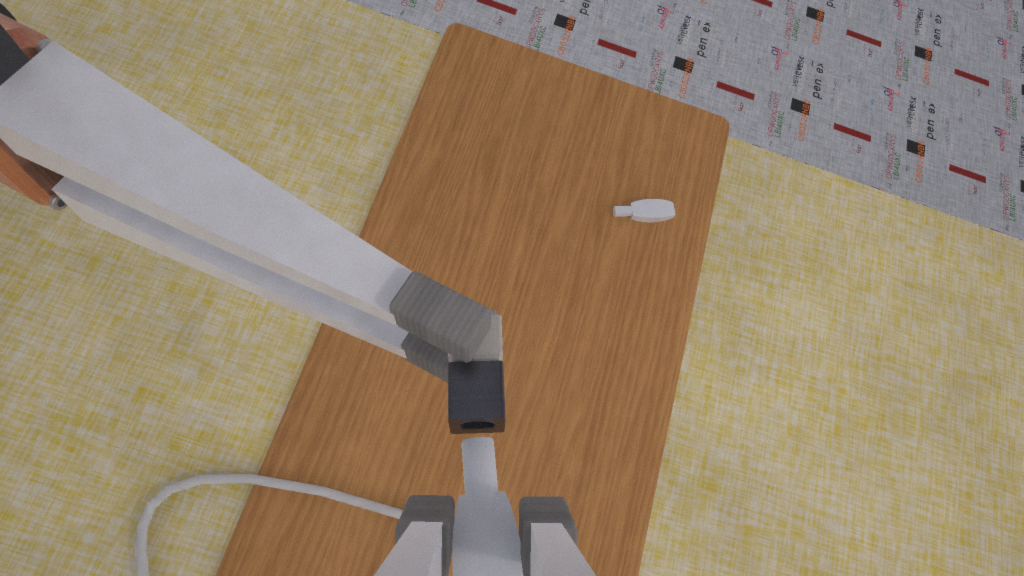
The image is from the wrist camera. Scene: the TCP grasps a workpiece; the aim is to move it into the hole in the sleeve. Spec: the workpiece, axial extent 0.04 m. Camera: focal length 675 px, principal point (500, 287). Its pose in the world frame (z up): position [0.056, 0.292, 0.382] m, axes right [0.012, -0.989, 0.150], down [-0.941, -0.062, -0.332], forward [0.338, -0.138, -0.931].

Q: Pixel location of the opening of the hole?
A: (477, 426)

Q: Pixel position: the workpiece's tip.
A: (477, 440)

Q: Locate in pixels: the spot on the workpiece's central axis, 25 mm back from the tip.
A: (487, 570)

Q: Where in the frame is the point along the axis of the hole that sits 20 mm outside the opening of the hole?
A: (479, 529)

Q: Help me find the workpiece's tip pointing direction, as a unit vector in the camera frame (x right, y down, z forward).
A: [-0.10, -0.89, 0.44]

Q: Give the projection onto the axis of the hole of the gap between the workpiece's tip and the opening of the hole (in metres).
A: 0.0019 m

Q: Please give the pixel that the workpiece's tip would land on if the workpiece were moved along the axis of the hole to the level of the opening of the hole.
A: (477, 431)

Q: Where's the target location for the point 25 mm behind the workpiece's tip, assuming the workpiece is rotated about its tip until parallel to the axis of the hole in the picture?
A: (480, 570)

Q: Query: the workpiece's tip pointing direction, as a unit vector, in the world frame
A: [0.99, 0.09, -0.12]

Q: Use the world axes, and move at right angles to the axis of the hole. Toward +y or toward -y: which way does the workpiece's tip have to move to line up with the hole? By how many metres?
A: +y, 0.0005 m

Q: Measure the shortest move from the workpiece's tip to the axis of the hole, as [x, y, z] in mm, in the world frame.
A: [0.5, 0.5, 4.1]

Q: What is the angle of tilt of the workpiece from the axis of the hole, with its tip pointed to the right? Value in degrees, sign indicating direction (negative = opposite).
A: -3.3

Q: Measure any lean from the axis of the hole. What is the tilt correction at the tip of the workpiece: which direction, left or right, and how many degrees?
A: Right, 3.3°

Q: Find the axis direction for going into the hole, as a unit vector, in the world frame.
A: [0.99, 0.03, -0.12]

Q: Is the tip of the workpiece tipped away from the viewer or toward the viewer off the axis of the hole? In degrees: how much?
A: toward, 0.1 deg

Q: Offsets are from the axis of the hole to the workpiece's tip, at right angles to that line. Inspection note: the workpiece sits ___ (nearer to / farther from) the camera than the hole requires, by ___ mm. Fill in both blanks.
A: Farther from, 4.2 mm

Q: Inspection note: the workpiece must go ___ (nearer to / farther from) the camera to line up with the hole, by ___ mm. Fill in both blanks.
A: Nearer to, 4.2 mm
